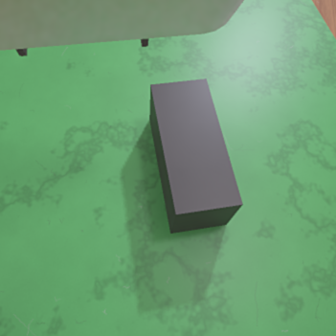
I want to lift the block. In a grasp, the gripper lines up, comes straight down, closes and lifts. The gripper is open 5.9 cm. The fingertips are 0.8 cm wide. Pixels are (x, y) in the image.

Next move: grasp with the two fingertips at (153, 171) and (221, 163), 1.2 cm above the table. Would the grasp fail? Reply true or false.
false
